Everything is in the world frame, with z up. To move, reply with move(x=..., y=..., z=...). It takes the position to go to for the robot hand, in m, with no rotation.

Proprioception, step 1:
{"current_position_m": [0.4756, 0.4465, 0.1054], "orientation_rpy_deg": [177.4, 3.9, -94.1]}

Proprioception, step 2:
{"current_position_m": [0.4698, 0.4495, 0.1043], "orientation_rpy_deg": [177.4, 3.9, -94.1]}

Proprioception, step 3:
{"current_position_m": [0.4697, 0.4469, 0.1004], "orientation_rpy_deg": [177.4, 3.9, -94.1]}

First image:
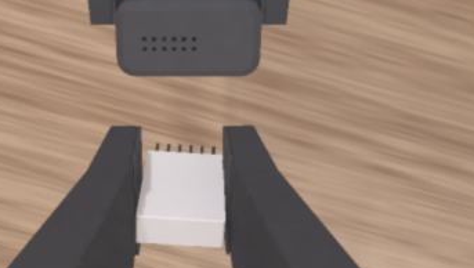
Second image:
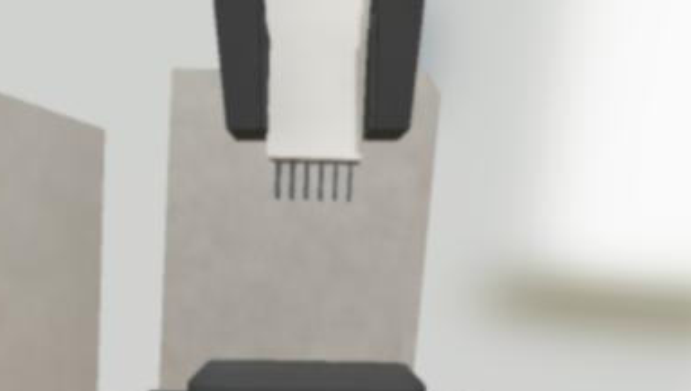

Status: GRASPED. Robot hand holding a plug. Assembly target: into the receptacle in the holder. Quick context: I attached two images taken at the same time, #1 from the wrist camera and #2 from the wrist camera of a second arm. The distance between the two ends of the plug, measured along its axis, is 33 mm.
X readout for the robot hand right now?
0.4697 m
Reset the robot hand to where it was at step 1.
move(x=0.4756, y=0.4465, z=0.1054)
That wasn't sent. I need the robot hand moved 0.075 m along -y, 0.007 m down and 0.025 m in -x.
move(x=0.4447, y=0.3719, z=0.0934)
